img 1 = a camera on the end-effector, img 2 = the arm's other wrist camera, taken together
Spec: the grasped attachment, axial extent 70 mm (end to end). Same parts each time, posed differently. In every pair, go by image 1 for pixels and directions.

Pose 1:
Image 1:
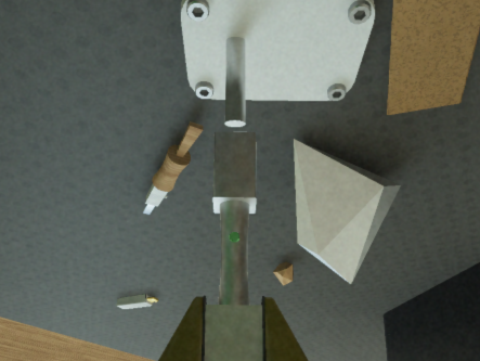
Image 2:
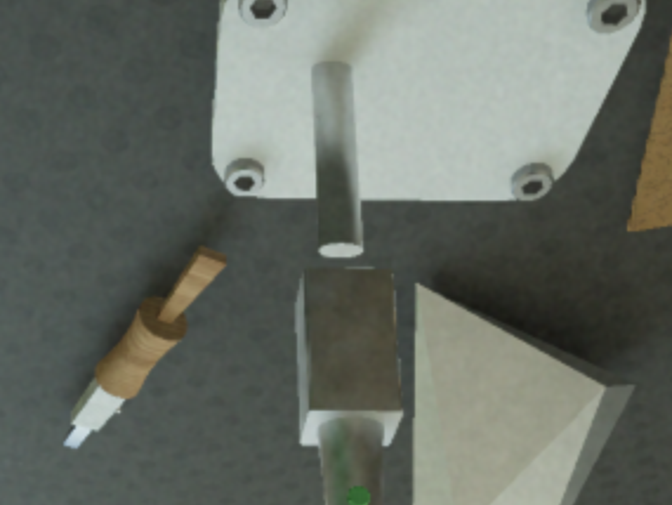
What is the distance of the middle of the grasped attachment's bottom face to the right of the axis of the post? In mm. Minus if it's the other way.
0.0
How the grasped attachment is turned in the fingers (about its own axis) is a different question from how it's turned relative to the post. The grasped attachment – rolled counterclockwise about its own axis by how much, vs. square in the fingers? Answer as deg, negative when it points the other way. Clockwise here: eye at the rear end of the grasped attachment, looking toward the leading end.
0.0
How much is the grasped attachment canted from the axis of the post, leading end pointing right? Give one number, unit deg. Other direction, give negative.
0.0
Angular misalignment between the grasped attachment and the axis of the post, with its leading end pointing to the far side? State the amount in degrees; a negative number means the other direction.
0.0
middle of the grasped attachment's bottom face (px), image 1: (235, 140)
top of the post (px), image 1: (235, 123)

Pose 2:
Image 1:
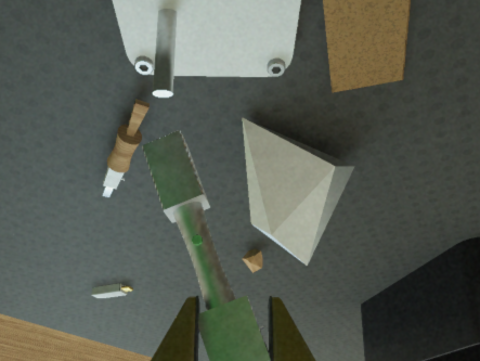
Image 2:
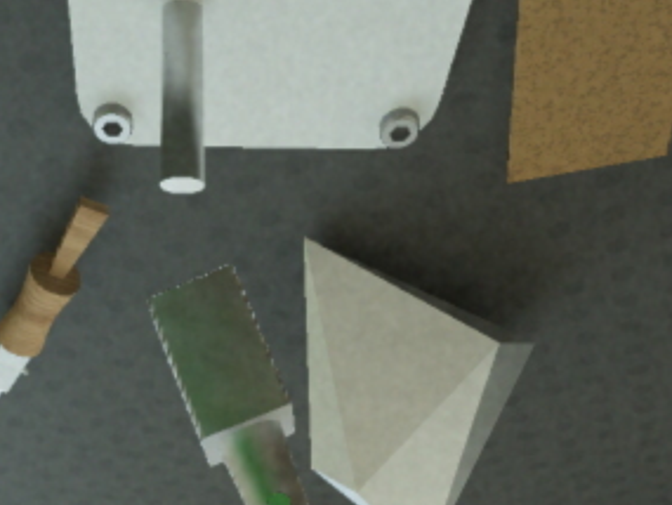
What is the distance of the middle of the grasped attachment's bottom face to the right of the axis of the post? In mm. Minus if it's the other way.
1.5
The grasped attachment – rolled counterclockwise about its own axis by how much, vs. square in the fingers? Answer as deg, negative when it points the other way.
10.2
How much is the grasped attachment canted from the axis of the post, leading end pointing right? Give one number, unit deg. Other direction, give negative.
-19.4
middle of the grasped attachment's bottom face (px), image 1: (164, 145)
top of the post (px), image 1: (162, 93)

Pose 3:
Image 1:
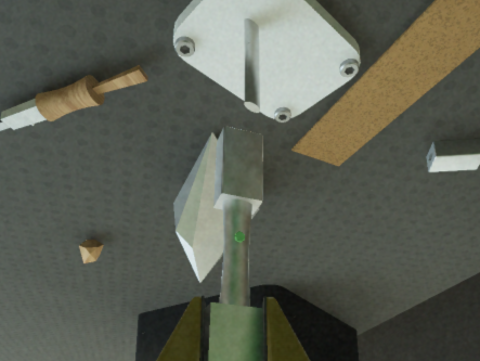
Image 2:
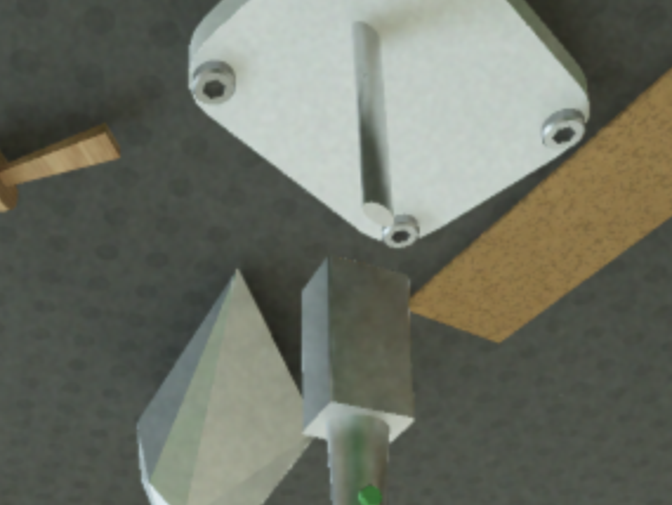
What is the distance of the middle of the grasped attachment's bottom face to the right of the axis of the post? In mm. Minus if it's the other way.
-3.8
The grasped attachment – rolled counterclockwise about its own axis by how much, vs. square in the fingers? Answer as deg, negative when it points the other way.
-17.1
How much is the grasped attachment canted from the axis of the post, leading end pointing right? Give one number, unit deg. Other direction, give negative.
1.4
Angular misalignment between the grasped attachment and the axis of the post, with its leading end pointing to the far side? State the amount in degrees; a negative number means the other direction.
-1.2
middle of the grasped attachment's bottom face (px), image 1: (239, 138)
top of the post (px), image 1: (252, 107)
